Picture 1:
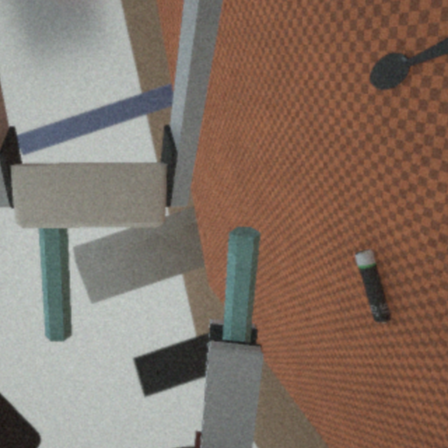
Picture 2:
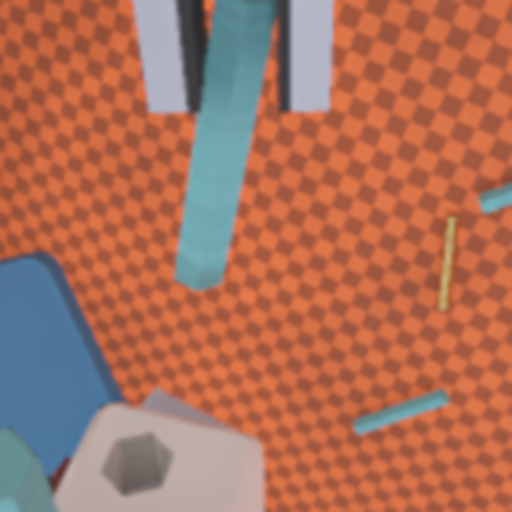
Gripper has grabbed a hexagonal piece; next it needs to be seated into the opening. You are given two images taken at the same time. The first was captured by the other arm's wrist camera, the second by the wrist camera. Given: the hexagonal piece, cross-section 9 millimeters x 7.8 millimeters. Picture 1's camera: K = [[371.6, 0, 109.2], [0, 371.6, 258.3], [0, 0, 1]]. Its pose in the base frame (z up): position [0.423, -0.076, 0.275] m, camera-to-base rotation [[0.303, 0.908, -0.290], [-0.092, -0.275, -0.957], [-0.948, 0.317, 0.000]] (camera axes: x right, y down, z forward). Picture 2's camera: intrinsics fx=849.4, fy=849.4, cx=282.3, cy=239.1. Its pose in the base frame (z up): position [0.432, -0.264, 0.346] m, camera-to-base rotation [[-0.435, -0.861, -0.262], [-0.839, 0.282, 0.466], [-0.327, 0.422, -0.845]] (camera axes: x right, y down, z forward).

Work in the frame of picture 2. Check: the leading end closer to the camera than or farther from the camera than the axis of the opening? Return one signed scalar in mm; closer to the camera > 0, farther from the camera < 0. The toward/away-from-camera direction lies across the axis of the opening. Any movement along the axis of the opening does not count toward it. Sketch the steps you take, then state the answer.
Picture 2: leading end at (198, 273), opening at (137, 463)
Picture 1: leading end at (244, 231), opening at (130, 222)
Let g be the gap along the axis, d the offset away from picture 2's camera, and s the offset to the right in picture 2
s ≈ 13.2 mm
In picture 2 it looks 27.1 mm out along the axis: 0.52 g + 0.85 d - 0.09 s = 27.1
In picture 1 it looks 2.7 mm out along the axis: 0.98 g + 0.07 d - 0.17 s = 2.7
Solving: g = 2.8 mm, d = 31.6 mm
=> -31.6
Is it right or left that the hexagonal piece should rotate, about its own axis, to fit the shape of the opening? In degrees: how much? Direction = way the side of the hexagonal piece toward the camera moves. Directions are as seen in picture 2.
Left, 15 degrees
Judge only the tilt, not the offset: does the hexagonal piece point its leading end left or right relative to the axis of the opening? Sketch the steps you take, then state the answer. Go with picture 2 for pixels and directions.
Leading end at (198, 273)
30 mm back along its center line: (223, 127)
If it were straight, that would be at (183, 129)
The difference has a component of 39.9 px right
At about 7.05 px/mm, that's 39.9 / 7.05 = 5.7 mm
Its back end leans asin(5.7 / 30) = 11° that way, so its leading end points left
=> Left
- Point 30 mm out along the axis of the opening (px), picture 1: (129, 312)
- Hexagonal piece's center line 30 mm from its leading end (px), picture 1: (238, 314)
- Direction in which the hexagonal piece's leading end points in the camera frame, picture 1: [-0.09, -0.90, -0.44]
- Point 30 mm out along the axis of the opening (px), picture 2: (106, 327)
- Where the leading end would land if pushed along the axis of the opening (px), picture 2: (199, 284)
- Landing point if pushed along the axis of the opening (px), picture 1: (245, 222)
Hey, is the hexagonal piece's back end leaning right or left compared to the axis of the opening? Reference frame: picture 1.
Right
